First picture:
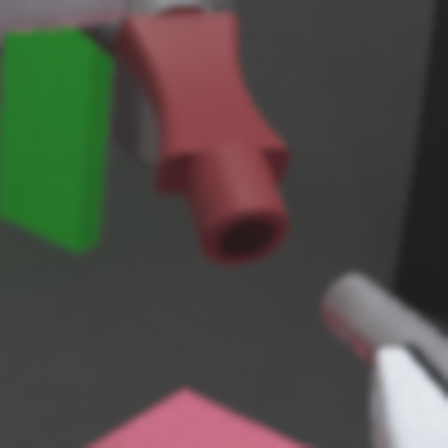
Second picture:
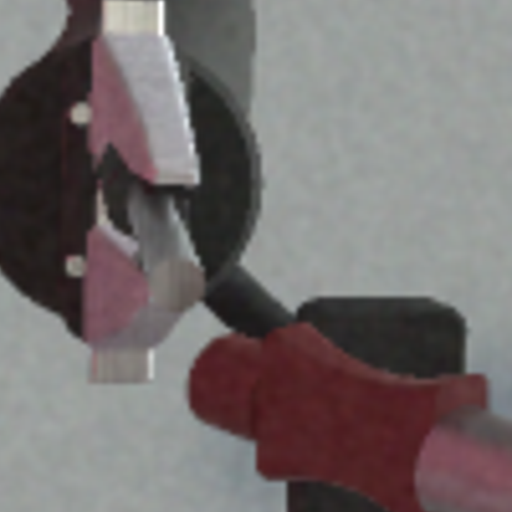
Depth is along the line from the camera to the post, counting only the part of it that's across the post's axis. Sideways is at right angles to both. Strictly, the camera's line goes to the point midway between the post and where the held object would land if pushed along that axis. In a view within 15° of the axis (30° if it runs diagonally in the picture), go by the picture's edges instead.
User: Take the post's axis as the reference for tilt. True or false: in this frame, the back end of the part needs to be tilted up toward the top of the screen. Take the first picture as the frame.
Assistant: False
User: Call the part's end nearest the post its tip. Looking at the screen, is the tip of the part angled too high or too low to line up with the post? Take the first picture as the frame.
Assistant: Too low
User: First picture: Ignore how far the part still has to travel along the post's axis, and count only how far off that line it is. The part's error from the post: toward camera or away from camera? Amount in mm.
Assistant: Toward camera, 9.7 mm.
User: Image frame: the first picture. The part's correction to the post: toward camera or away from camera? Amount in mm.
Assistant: Away from camera, 9.7 mm.
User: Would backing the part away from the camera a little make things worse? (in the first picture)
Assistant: No
